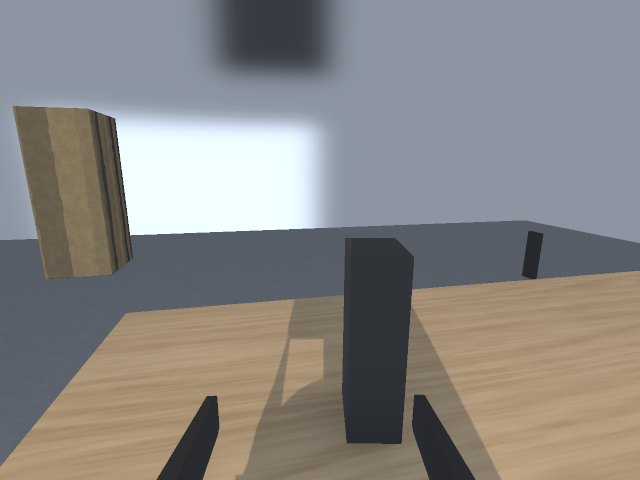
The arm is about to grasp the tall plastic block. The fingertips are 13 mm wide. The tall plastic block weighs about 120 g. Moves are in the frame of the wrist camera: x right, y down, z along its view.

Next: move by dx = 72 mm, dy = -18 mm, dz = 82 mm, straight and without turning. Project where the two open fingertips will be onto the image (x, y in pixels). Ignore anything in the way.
(400, 297) and (504, 296)

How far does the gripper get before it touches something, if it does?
About 91 mm
